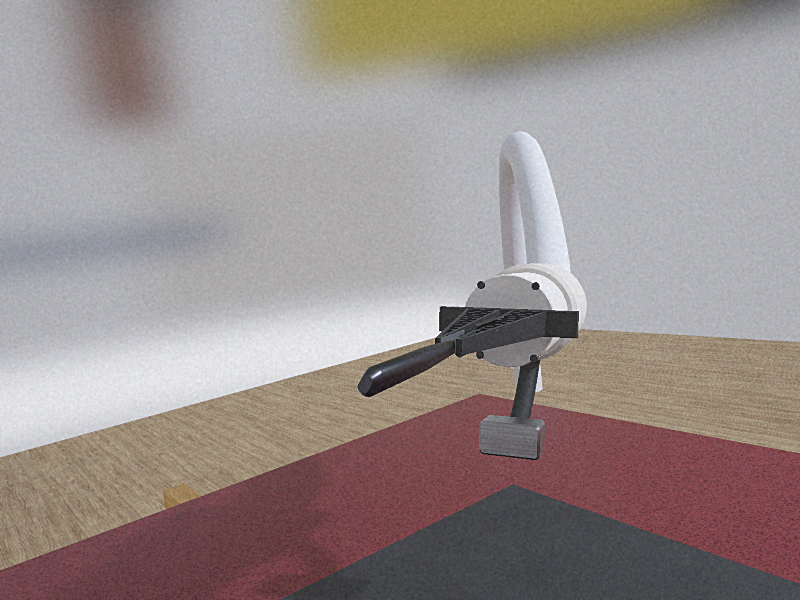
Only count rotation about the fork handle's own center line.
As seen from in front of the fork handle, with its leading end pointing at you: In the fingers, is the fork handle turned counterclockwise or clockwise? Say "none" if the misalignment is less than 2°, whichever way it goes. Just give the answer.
Clockwise
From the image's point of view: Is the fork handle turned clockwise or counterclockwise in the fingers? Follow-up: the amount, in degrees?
30° clockwise
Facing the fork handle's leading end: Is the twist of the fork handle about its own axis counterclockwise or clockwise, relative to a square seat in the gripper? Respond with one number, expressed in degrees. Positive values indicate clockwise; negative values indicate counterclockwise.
30
